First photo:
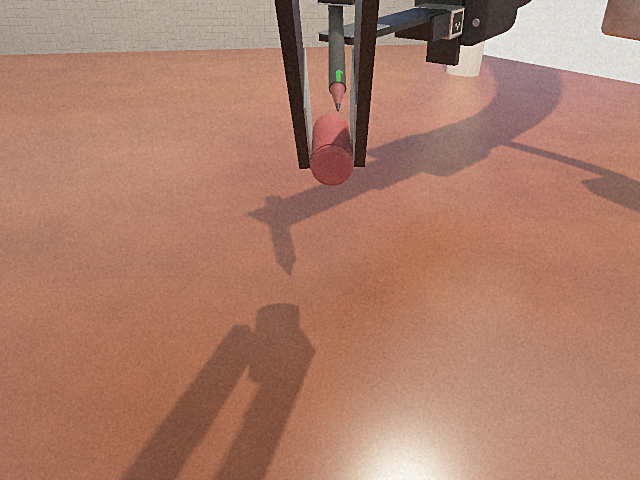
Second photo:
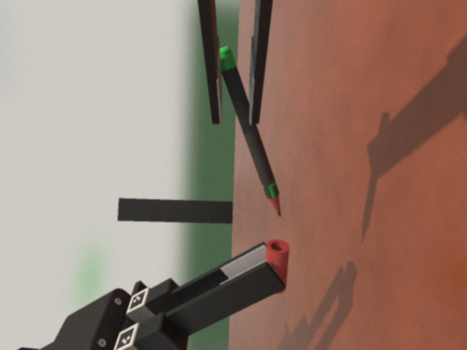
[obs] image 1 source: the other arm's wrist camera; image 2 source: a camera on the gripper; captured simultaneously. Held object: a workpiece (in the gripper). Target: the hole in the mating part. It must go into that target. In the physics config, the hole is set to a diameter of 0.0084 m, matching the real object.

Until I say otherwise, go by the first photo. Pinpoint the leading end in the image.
(338, 110)
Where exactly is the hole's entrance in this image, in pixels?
(330, 131)
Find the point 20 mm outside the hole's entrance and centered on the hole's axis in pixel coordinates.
(330, 113)
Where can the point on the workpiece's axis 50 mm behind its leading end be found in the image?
(336, 44)
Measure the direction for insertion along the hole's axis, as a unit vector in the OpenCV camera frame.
[-0.01, 0.55, -0.84]
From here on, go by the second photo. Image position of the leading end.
(280, 216)
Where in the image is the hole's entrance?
(277, 246)
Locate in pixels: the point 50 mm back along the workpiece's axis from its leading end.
(252, 136)
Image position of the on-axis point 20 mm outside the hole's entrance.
(279, 217)
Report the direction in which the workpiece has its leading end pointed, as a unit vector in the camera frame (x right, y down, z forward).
[0.33, 0.84, 0.43]
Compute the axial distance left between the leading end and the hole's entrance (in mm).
22.8 mm
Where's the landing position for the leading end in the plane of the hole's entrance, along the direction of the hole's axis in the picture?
(278, 249)
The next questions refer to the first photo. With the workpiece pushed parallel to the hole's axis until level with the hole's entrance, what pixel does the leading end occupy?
(339, 130)
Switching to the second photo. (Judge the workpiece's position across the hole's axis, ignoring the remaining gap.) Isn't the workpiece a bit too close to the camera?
Yes
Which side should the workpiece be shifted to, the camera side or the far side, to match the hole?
The far side, 3.1 mm.
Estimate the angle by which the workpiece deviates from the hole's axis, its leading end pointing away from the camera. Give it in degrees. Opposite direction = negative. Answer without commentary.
+4
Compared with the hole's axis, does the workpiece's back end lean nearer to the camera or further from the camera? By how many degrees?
nearer, 4°
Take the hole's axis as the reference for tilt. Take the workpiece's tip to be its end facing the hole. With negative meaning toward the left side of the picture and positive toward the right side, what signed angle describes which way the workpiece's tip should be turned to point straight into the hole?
-19°
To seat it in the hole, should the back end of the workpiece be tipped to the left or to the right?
right
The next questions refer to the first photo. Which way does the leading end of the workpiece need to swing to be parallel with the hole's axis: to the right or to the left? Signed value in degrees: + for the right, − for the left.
+1
